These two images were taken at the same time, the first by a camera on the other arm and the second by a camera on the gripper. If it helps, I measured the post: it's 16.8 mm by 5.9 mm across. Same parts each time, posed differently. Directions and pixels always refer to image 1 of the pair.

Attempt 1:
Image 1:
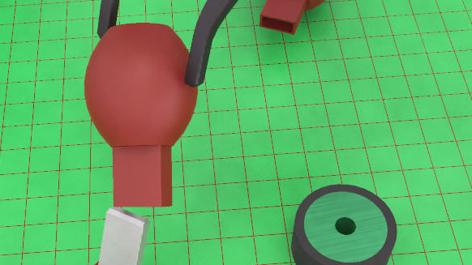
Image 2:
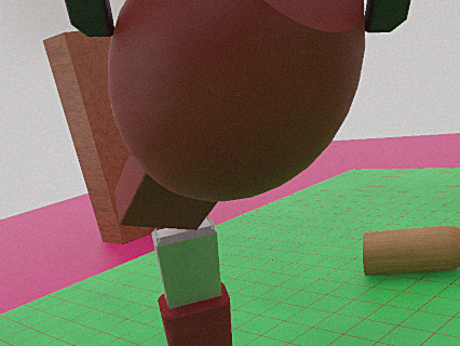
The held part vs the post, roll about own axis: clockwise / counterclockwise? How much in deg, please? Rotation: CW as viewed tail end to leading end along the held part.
2 degrees clockwise

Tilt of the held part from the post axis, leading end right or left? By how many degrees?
11 degrees right

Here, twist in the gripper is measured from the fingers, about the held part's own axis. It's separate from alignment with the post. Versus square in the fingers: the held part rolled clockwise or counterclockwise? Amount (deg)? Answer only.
11 degrees counterclockwise

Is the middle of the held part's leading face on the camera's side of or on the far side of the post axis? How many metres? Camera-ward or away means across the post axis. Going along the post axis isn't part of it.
0.004 m to the camera's side

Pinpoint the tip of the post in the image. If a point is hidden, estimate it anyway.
(128, 213)

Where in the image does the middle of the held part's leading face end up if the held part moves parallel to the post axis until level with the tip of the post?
(140, 220)

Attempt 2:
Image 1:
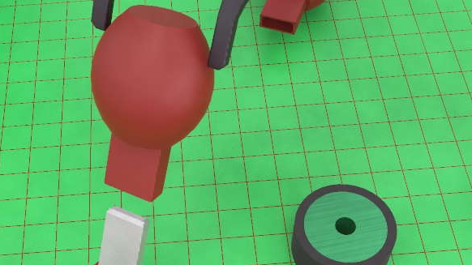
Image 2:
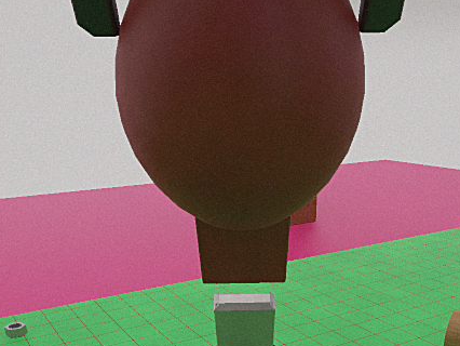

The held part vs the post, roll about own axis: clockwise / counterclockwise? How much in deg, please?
0 degrees

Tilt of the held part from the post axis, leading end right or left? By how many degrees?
0 degrees

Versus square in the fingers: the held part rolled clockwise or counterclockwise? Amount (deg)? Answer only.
0 degrees

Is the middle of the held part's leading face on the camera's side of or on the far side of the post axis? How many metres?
0.000 m

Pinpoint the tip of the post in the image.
(128, 213)

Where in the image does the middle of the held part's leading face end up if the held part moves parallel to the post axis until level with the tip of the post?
(128, 213)

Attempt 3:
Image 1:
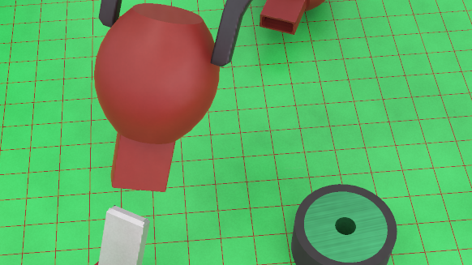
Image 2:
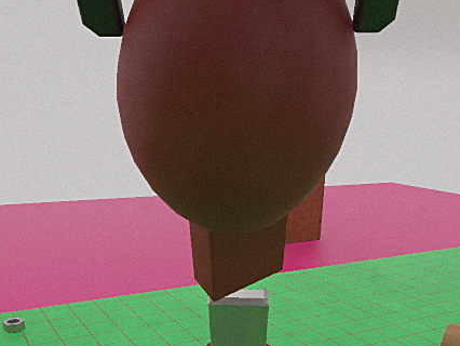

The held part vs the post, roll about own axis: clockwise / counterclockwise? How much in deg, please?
34 degrees counterclockwise

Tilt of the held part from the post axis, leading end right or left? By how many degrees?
0 degrees

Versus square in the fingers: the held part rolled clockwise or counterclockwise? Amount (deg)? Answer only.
32 degrees counterclockwise

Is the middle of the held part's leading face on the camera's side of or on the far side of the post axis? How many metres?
0.004 m to the far side

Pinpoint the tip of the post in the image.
(128, 213)

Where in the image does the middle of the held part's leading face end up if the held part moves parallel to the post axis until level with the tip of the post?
(133, 209)
